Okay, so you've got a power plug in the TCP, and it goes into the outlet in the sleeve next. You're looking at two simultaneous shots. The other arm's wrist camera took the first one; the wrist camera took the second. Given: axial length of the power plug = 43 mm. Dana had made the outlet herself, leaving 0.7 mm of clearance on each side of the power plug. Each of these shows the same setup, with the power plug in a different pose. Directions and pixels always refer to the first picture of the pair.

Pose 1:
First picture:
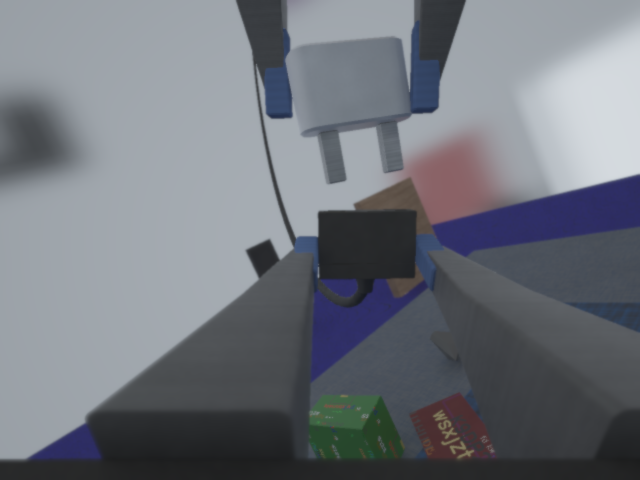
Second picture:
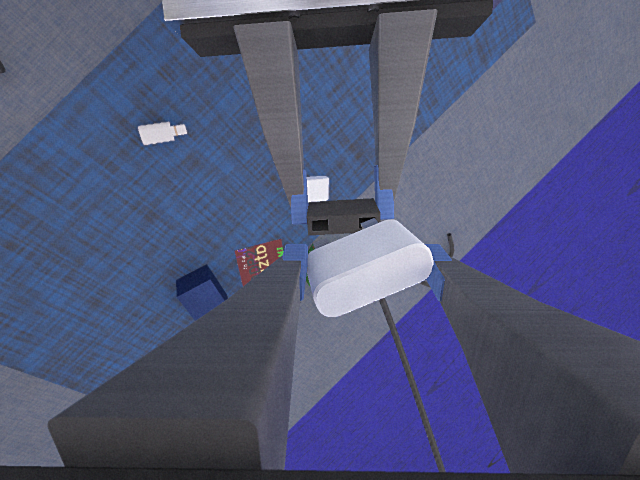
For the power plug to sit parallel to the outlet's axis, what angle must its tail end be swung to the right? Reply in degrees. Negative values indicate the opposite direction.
10
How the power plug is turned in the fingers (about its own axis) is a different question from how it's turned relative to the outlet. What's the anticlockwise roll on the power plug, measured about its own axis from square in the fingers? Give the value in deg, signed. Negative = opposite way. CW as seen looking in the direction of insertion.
21
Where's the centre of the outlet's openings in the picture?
(365, 210)
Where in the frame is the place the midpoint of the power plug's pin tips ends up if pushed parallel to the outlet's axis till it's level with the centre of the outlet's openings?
(365, 210)

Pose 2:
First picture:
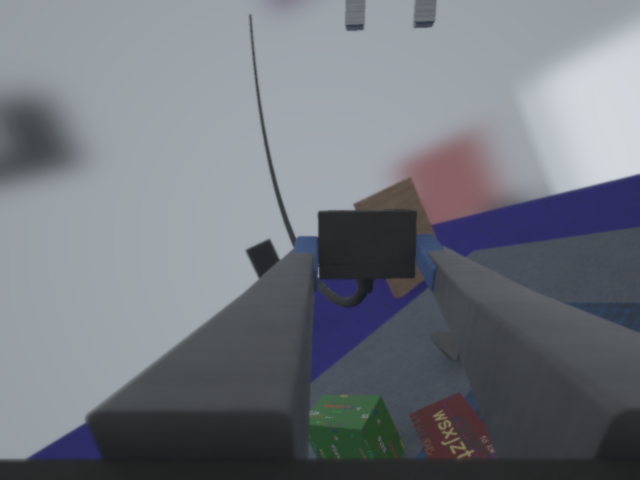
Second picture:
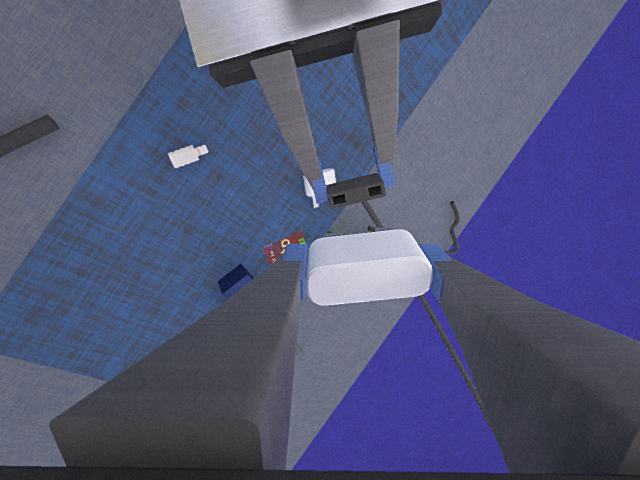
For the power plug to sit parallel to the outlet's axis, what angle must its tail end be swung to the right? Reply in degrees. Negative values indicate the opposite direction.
-2
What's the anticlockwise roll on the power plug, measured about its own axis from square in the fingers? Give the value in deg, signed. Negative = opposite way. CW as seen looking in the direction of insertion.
7
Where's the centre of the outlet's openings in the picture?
(365, 210)
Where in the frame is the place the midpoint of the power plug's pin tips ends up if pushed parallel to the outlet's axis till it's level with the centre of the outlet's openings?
(386, 210)

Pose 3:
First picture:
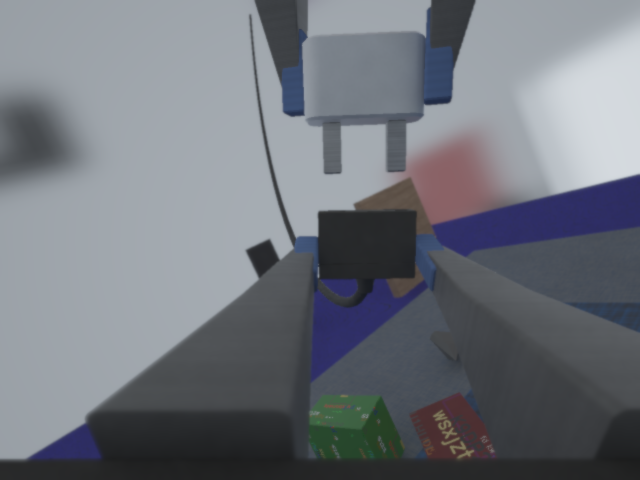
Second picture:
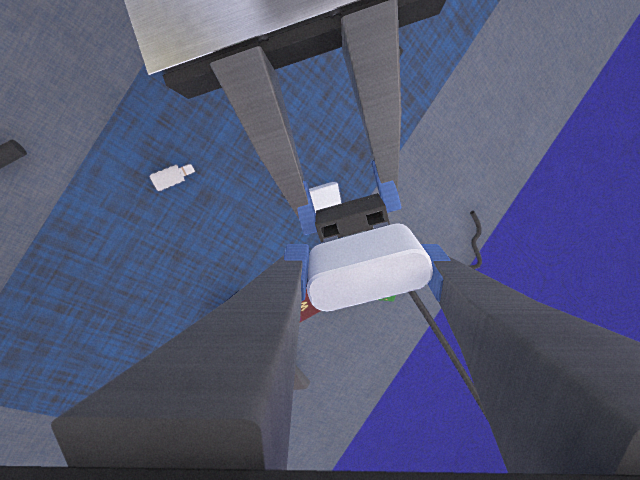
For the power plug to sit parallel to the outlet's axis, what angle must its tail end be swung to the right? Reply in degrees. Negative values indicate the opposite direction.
1
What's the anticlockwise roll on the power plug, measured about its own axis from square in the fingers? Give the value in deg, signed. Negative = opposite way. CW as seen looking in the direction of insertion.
16
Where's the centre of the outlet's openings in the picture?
(365, 210)
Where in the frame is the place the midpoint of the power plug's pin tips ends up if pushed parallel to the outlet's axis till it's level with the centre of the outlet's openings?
(364, 210)
